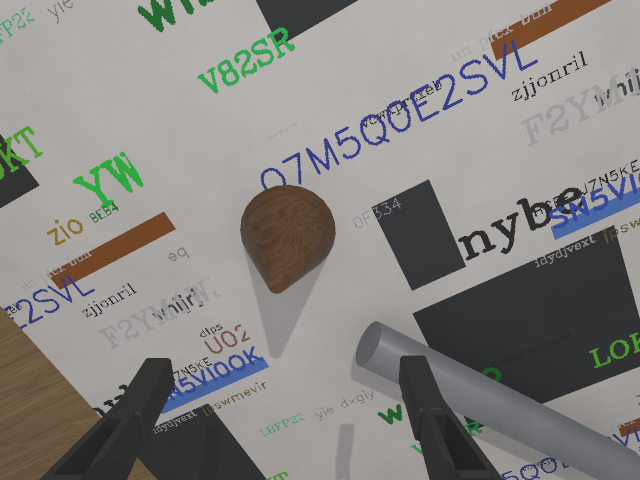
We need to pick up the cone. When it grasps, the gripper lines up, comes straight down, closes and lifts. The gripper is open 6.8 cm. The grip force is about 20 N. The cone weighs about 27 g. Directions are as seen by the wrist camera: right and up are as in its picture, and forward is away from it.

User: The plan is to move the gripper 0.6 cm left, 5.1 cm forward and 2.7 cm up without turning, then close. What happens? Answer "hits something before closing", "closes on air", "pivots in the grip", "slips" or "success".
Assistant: success

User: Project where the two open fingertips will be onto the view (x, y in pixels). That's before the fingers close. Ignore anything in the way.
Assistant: (204, 269) and (362, 267)

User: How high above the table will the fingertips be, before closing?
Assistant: 4.0 cm
